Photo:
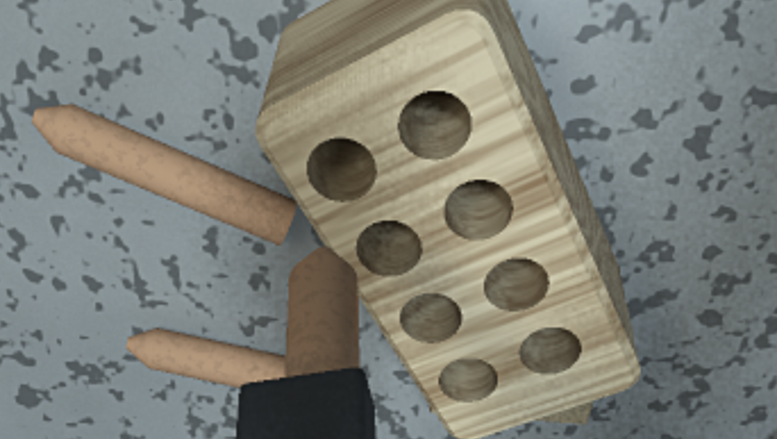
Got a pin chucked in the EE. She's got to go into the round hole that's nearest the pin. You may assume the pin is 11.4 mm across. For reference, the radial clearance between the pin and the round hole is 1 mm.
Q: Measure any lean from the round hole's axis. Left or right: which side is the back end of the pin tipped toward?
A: Right

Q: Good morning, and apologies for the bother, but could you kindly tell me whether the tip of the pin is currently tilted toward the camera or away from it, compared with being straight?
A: Toward

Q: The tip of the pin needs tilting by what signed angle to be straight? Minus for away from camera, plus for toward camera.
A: -5°

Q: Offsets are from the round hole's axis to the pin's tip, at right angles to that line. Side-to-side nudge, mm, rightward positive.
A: 1.0 mm

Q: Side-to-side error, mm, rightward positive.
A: -1.0 mm

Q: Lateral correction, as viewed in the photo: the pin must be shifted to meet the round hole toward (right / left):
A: Right

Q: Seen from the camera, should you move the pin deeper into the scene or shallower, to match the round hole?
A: Deeper

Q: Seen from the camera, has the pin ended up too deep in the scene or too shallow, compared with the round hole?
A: Too shallow
